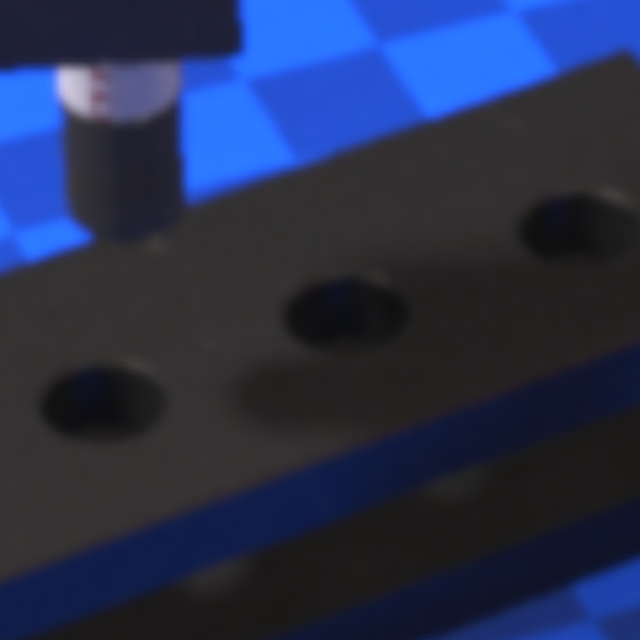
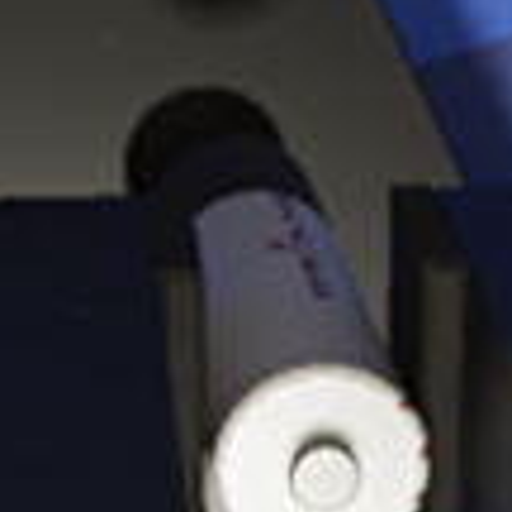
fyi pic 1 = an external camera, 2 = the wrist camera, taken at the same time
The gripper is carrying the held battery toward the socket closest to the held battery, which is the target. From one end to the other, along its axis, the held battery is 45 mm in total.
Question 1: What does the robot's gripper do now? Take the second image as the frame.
Move the held battery 1.1 mm left and 2.7 mm farther from the camera. Then slide it straight in.
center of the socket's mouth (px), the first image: (104, 400)
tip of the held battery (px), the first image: (126, 207)
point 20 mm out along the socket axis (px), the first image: (93, 220)
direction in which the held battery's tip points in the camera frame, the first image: [0.03, 0.81, 0.59]
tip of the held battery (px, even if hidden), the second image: (235, 212)
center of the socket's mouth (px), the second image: (205, 166)
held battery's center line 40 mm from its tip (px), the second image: (312, 440)
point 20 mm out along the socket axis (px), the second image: (226, 249)
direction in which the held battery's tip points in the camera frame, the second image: [-0.10, -0.28, 0.96]
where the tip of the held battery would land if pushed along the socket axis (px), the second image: (211, 126)
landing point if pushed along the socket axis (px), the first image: (137, 401)
